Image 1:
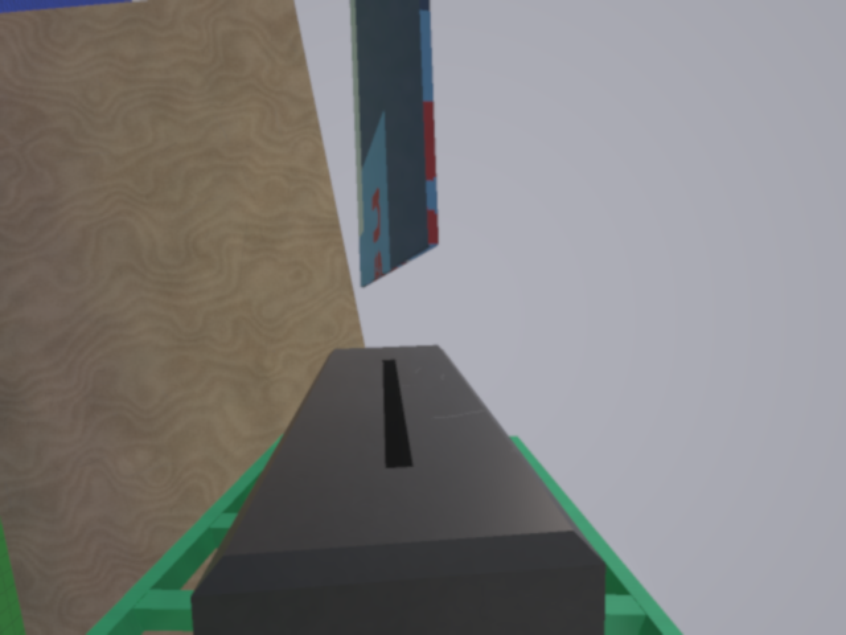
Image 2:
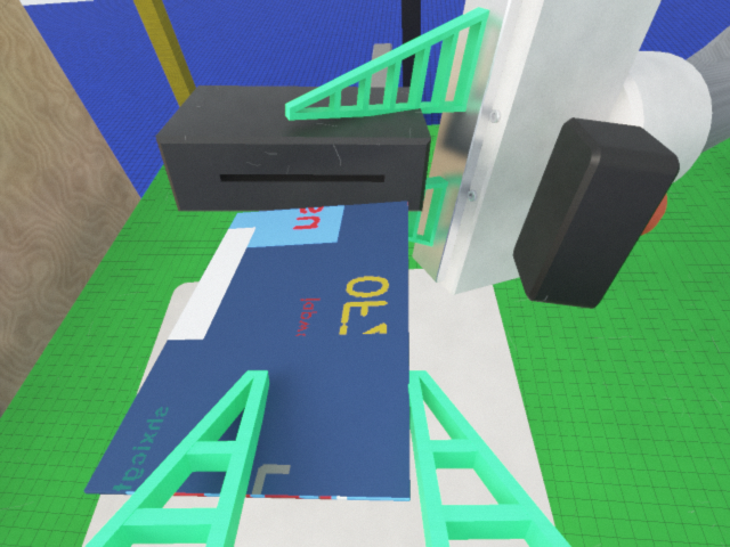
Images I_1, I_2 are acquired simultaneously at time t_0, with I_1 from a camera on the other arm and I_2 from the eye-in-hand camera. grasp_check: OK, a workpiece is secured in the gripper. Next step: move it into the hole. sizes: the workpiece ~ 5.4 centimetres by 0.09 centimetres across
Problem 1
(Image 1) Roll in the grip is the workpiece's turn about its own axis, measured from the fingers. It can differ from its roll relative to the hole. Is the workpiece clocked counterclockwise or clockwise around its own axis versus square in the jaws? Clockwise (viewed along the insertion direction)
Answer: Counterclockwise

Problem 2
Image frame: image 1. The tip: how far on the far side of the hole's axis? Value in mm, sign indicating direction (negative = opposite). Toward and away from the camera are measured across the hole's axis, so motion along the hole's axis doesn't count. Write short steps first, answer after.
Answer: Image 1: tip at (384, 275), hole at (392, 393)
Image 2: tip at (320, 208), hole at (303, 178)
Let g be the gap along the axis, d the offset away from image 1's camera, and s the offset to the right in image 1
s ≈ -0.5 mm
In image 1 it looks 15.8 mm out along the axis: 0.97 g + 0.25 d = 15.8
In image 2 it looks 6.9 mm across the axis (right is positive): -0.98 d - 0.21 s = 6.9
Solving: g = 18.1 mm, d = -6.9 mm
Answer: -6.9

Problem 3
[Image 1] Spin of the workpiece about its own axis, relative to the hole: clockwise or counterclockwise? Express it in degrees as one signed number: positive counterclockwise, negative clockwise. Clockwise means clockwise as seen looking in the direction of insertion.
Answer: 8

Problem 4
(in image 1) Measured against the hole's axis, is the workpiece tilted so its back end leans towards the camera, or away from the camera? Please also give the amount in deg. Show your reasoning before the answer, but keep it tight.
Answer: Tip at (384, 275)
30 mm back along its center line: (376, 52)
If it were straight, that would be at (376, 40)
The difference has a component of 10.2 px away from the camera
At about 3.33 px/mm, that's 10.2 / 3.33 = 3.1 mm
Its back end leans asin(3.1 / 30) = 6° that way, so its tip points towards the camera
Answer: 6 degrees away
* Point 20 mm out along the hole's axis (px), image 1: (387, 261)
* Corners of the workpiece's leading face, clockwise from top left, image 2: (241, 212), (403, 200), (403, 203), (242, 214)
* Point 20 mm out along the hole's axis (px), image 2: (297, 209)
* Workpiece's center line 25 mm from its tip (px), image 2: (306, 257)
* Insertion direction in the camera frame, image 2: [-0.03, -0.65, 0.76]
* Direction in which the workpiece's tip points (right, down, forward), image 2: [0.07, -0.65, 0.76]
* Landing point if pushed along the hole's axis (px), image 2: (323, 179)
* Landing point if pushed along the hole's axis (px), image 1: (388, 406)

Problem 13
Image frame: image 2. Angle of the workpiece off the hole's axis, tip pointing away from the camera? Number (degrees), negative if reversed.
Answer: -1
